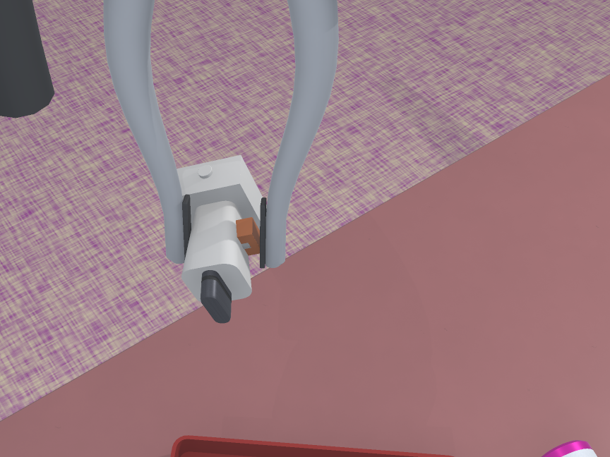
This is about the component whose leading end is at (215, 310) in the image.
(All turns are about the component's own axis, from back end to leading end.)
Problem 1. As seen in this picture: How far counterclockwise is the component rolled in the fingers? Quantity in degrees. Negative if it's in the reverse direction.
17.1
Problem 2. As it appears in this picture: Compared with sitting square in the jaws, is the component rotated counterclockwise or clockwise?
Counterclockwise
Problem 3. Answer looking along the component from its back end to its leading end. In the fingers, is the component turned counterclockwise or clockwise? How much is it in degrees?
Clockwise, 17.1 degrees
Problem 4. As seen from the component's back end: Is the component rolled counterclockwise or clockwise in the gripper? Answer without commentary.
Clockwise
